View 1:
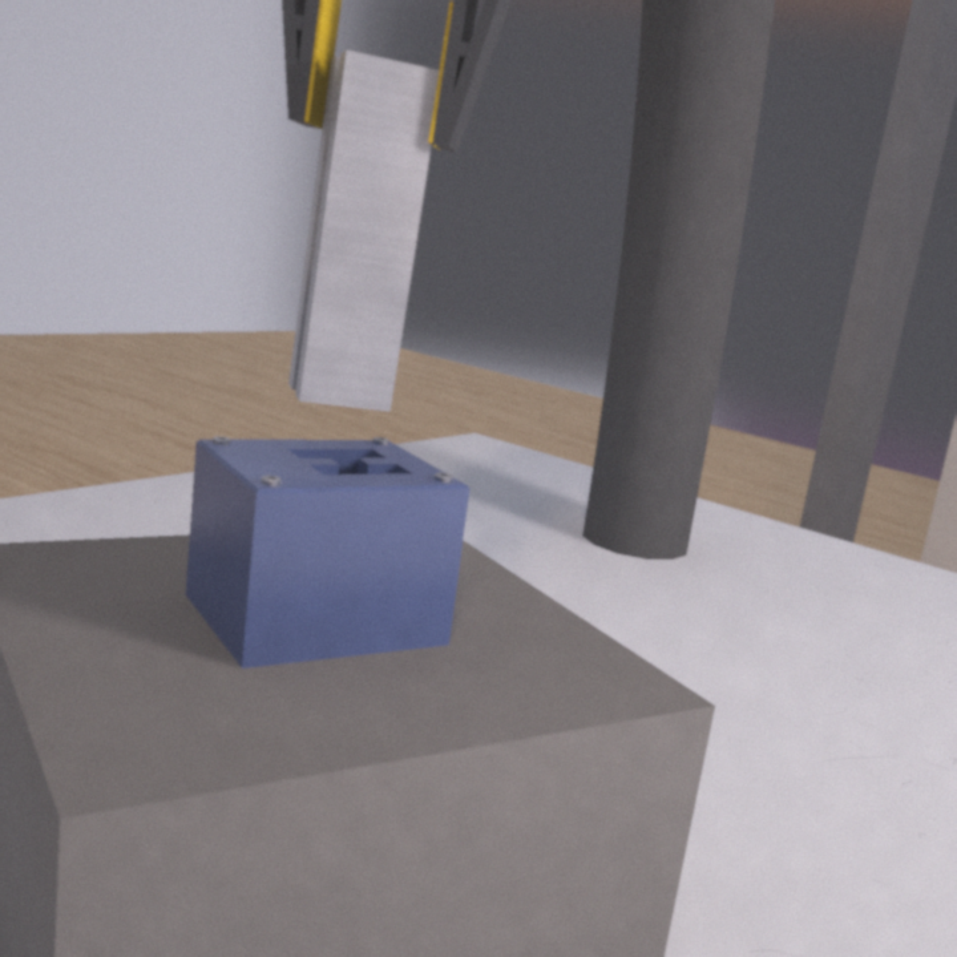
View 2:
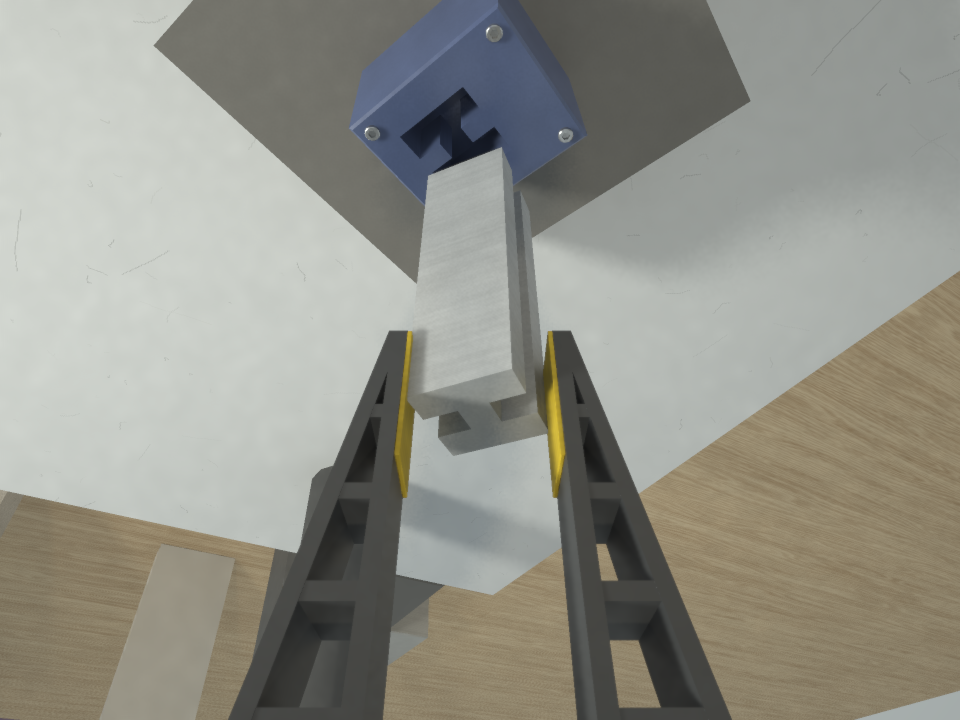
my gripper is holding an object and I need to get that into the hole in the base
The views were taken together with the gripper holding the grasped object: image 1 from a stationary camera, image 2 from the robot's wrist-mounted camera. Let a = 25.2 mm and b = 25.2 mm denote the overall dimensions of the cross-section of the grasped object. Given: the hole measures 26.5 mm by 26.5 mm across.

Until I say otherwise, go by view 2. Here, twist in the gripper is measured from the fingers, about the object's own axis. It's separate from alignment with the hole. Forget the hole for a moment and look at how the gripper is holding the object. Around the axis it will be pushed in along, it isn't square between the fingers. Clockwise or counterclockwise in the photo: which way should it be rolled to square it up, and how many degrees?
clockwise, 23 degrees
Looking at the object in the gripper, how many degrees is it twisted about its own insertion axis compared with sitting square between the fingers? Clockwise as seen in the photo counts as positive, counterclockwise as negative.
-23°
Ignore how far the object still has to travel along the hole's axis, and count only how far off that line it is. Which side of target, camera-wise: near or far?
Far.
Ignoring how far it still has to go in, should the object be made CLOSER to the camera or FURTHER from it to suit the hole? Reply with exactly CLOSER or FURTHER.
CLOSER
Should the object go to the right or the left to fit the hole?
It should go to the left.
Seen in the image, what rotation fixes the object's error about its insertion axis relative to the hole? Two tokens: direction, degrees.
anticlockwise 14
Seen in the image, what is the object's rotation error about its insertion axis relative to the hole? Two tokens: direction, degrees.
clockwise 14
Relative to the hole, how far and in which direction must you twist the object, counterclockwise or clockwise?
Twist it 14° counterclockwise.
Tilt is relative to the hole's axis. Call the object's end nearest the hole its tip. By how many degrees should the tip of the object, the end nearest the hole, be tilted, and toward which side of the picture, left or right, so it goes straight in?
2° to the left
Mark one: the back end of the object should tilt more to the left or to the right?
right
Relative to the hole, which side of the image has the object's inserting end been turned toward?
Right
